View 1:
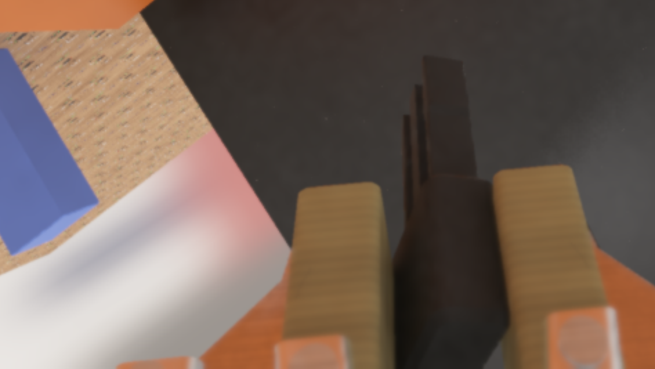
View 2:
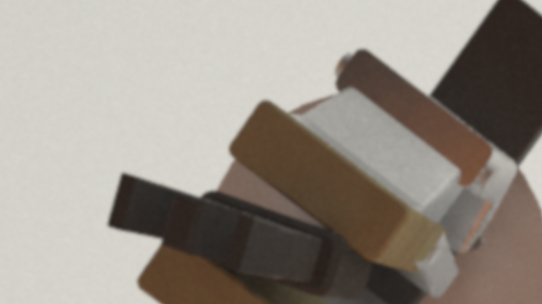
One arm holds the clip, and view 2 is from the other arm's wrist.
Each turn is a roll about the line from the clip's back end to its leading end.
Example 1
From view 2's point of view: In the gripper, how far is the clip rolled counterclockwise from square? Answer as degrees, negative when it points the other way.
17.8

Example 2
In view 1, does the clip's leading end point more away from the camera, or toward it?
Away

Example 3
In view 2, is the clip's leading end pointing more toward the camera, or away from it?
Toward

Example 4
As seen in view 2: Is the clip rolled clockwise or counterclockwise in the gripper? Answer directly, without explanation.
Counterclockwise
